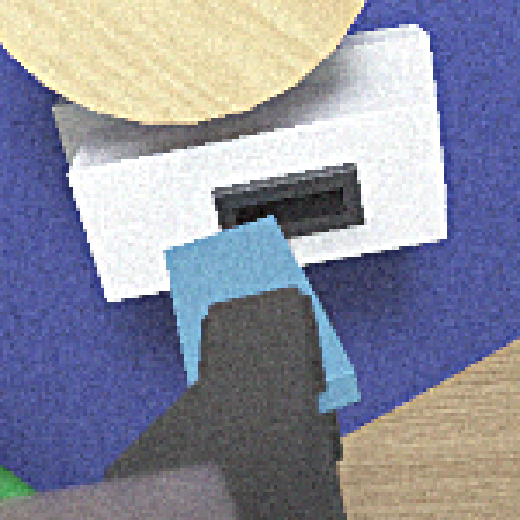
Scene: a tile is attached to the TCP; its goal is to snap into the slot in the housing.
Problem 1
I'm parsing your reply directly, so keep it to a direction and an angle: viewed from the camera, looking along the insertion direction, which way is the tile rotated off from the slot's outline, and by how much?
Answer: counterclockwise 3.3°

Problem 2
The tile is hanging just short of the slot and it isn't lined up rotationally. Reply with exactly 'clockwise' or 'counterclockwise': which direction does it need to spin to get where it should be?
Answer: clockwise

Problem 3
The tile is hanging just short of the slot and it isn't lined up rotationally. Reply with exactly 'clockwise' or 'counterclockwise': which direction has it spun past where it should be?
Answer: counterclockwise

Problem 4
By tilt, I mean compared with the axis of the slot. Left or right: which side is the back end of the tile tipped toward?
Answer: Right

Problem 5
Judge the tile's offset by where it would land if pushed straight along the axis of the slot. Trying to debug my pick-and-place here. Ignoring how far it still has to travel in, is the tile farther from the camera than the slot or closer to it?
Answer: Farther

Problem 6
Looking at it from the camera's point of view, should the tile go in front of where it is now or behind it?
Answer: front

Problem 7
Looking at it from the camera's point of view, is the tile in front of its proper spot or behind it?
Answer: behind

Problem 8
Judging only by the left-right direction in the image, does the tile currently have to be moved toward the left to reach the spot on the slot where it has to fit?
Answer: No

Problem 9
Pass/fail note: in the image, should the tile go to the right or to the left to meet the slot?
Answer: To the right

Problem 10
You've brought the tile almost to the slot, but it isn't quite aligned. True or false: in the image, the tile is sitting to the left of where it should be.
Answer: True
